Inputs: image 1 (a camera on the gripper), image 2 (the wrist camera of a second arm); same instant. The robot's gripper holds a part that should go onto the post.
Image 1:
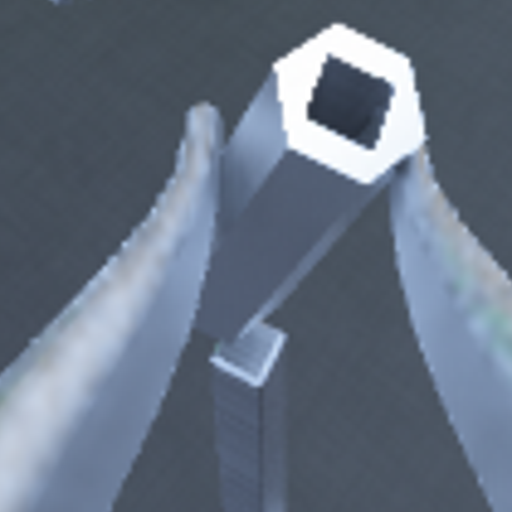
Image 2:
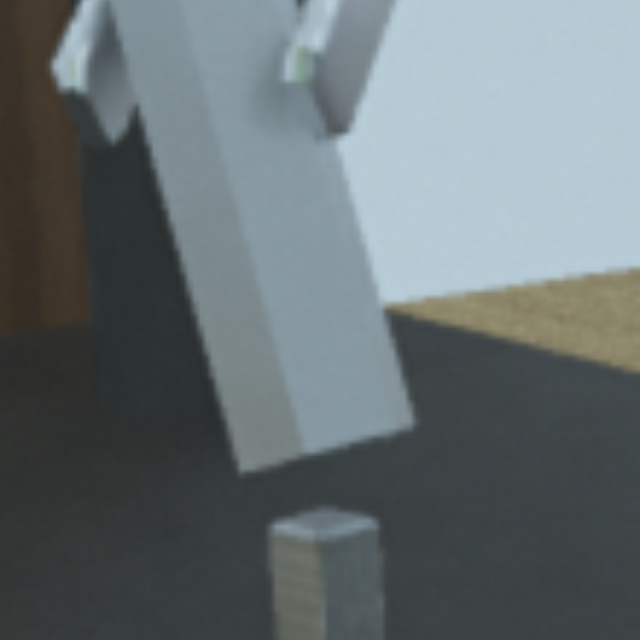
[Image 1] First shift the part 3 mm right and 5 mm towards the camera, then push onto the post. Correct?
Not yet. Tilt the part's top 15.0° left and 8.7° away from the camera, pivoting on its bottom. Turn it 7.8° clockwise, as seen from its top. Then make that move, and guide it straight on.

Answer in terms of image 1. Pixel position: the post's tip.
(248,345)

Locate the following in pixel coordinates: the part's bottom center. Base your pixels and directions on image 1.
(220,277)

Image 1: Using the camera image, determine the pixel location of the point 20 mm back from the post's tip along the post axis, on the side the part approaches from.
(244,259)

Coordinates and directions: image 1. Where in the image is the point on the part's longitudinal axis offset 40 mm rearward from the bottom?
(327,132)

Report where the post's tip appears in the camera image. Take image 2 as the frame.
(322,519)

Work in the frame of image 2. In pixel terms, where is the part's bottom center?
(330,453)

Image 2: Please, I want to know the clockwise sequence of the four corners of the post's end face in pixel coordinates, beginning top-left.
(274,521), (326,507), (370,517), (318,532)

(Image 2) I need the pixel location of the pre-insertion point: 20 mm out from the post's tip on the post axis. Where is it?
(304,266)

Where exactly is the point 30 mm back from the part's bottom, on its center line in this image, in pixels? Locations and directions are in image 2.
(224,73)

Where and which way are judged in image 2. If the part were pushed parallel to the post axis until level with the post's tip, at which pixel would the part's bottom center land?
(335,536)

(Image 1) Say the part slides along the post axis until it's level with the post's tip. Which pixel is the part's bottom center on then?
(222,303)

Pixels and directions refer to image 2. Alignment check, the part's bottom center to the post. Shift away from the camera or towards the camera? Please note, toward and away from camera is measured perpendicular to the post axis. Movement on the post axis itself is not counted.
Away

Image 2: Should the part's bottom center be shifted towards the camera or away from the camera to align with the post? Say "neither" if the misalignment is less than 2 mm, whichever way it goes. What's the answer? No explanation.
Away
